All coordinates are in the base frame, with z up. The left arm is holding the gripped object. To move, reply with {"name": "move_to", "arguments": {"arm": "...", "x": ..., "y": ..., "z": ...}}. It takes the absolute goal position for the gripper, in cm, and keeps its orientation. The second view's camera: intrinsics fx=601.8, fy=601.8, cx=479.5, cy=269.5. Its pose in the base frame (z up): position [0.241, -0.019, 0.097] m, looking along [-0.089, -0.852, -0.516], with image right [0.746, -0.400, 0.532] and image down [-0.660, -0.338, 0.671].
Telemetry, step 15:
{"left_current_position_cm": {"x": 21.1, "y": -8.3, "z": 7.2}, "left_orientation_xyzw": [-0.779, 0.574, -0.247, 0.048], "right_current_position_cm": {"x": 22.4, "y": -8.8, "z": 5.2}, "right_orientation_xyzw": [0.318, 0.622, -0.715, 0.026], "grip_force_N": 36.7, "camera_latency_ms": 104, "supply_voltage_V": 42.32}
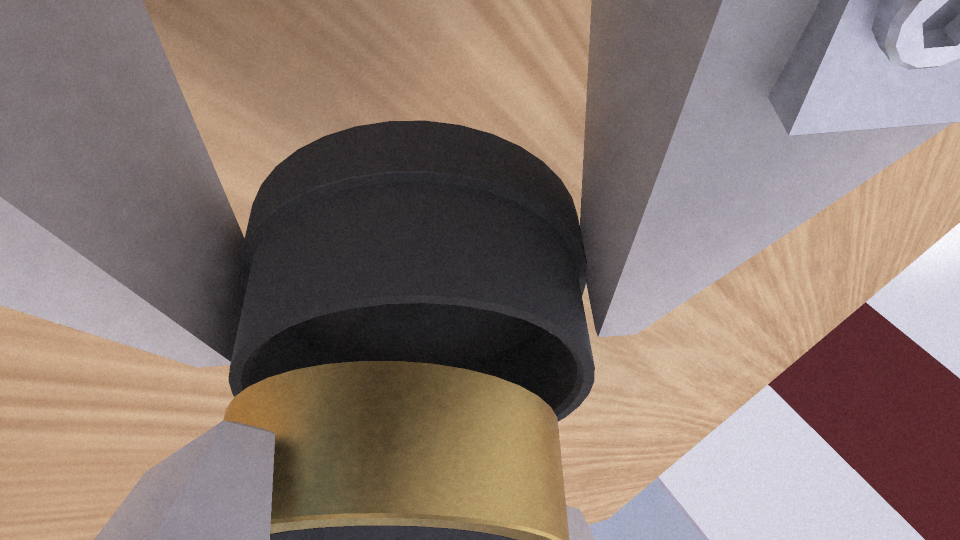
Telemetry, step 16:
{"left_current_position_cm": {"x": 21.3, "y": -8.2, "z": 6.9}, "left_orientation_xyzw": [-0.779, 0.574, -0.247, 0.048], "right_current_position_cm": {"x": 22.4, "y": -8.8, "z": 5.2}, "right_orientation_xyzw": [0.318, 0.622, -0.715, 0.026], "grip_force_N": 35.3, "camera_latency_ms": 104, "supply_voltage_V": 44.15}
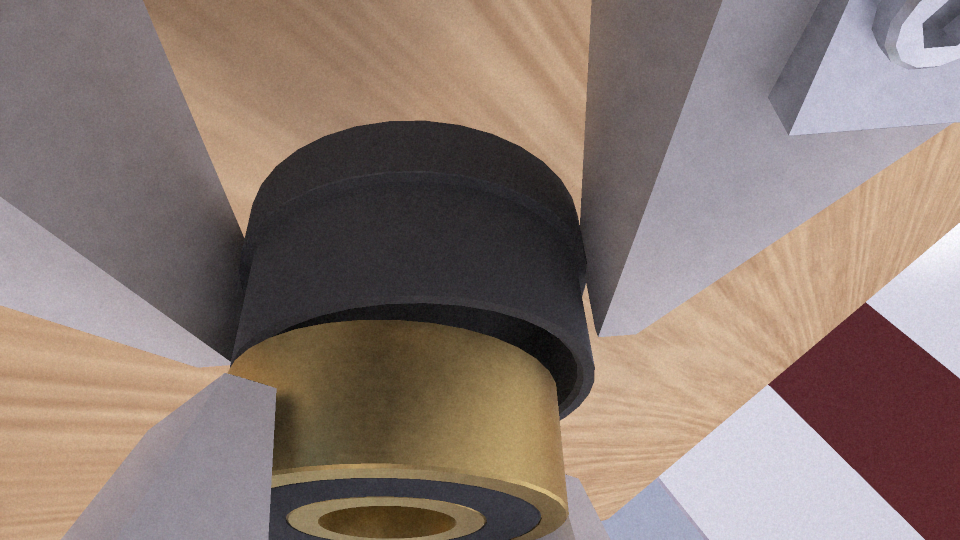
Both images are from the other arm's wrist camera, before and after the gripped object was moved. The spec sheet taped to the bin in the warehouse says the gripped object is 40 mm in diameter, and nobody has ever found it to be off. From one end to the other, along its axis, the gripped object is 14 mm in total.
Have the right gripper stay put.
{"name": "move_to", "arguments": {"arm": "right", "x": 22.4, "y": -8.8, "z": 5.2}}
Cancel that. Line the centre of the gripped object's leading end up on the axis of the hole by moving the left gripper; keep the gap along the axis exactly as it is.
{"name": "move_to", "arguments": {"arm": "left", "x": 21.5, "y": -8.4, "z": 7.0}}
